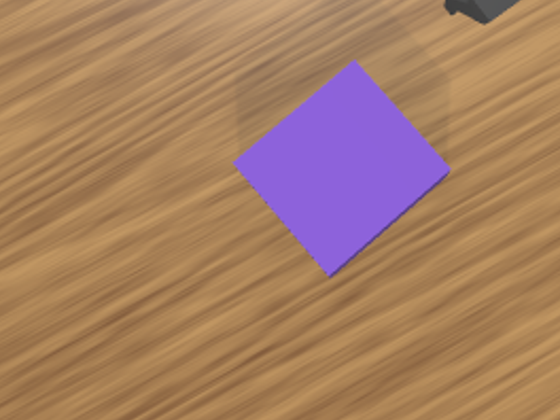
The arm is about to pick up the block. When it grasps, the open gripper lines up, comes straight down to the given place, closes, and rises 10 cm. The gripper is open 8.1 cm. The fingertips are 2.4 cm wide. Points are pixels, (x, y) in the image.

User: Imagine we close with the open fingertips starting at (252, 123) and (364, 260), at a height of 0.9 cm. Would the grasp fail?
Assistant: No
